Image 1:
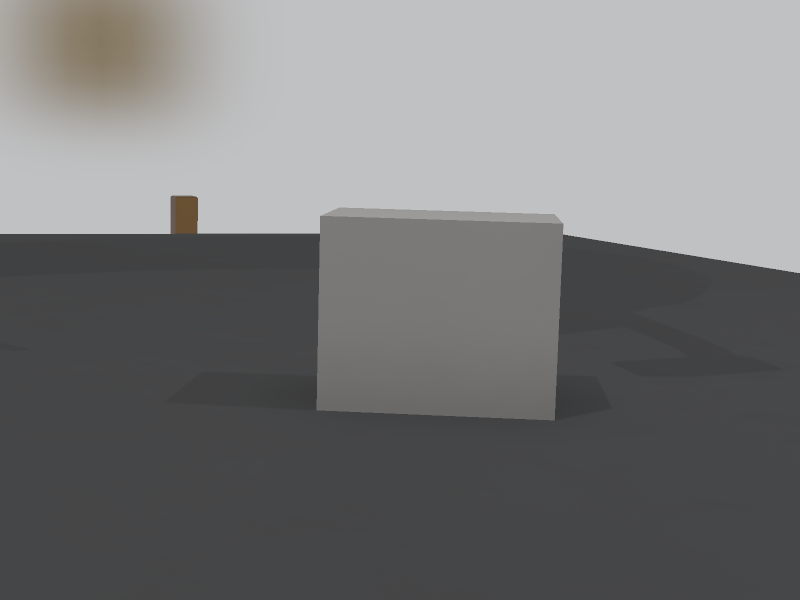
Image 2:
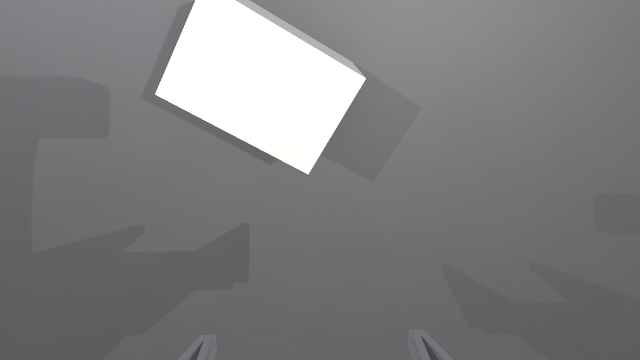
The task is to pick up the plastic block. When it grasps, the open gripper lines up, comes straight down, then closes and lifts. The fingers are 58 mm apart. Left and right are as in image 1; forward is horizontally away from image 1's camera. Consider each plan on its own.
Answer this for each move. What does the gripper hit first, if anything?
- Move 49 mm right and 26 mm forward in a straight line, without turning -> Nothing
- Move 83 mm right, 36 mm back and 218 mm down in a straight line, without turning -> The plastic block
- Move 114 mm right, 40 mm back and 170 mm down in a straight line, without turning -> The plastic block
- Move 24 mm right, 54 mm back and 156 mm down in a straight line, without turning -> The plastic block
